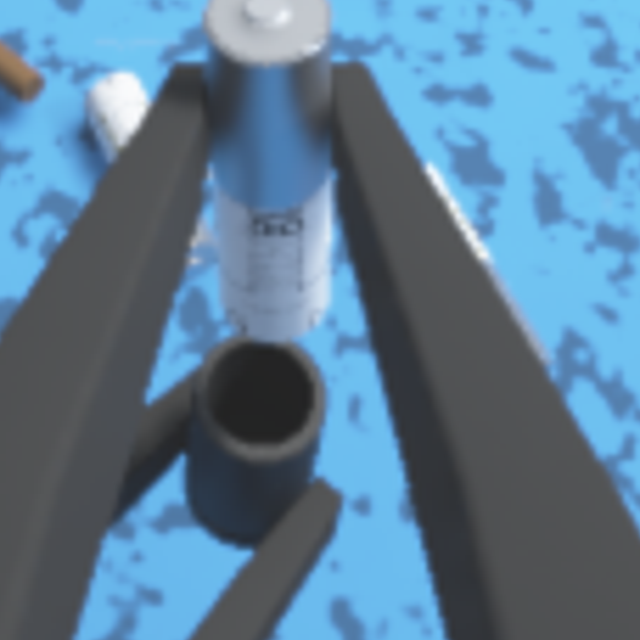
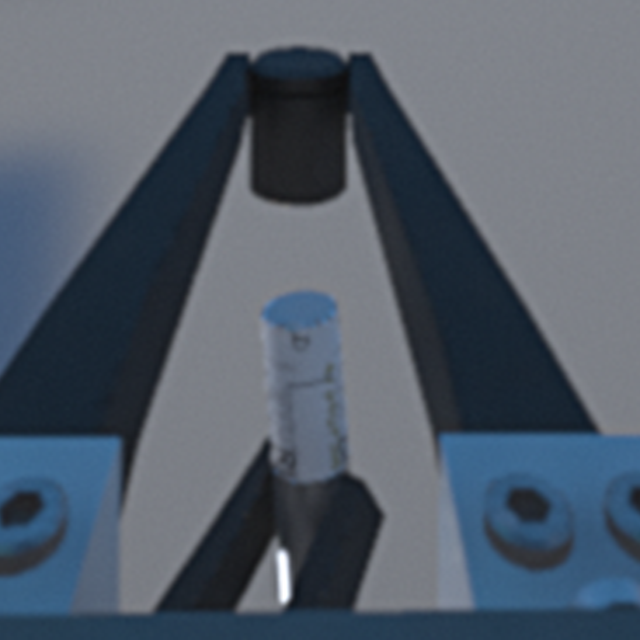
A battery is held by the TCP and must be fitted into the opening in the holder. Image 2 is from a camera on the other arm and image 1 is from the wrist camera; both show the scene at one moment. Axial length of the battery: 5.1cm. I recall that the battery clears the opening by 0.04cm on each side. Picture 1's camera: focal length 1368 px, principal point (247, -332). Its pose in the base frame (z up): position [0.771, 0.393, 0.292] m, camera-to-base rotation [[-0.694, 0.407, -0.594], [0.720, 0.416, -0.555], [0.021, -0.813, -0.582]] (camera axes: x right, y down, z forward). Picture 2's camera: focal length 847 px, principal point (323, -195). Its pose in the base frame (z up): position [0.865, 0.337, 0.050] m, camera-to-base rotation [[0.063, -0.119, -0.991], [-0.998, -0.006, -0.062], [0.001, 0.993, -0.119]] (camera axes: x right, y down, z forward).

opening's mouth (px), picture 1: (260, 392)
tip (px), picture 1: (273, 292)
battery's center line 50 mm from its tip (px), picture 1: (267, 13)
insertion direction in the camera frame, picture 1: [-0.09, 0.85, 0.52]
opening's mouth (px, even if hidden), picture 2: (298, 185)
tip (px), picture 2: (299, 307)
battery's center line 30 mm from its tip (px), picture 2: (312, 479)
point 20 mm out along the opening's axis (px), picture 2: (298, 294)
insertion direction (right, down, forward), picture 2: [0.00, -1.00, 0.02]
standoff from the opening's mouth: 22 mm
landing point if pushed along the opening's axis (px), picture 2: (300, 186)
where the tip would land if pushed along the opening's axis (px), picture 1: (258, 391)
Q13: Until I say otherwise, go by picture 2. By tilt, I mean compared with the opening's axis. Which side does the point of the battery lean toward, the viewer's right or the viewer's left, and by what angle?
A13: The viewer's left, 5°
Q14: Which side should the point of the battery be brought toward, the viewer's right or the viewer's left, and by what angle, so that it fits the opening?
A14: The viewer's right, 5°
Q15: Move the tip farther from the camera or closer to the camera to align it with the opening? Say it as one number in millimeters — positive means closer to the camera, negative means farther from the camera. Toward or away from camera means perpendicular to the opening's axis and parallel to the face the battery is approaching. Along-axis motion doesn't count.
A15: 0
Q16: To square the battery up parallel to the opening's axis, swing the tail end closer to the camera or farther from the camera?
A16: farther
